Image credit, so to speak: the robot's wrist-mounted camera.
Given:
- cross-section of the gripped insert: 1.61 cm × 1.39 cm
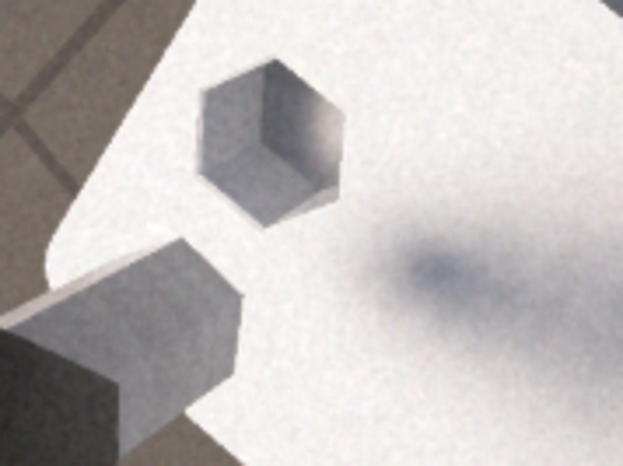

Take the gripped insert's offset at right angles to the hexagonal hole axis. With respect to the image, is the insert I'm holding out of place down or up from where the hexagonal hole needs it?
down
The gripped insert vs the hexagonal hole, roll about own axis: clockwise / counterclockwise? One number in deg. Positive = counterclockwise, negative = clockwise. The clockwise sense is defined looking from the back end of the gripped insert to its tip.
-3
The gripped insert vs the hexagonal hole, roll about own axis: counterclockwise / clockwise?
Clockwise
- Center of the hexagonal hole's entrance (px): [269, 146]
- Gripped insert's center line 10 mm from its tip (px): [120, 348]
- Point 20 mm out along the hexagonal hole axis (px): [185, 194]
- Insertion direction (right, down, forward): [0.42, -0.35, 0.84]
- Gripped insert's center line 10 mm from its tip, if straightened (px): [124, 351]
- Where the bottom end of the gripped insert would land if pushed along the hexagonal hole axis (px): [275, 243]
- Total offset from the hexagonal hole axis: 11 mm
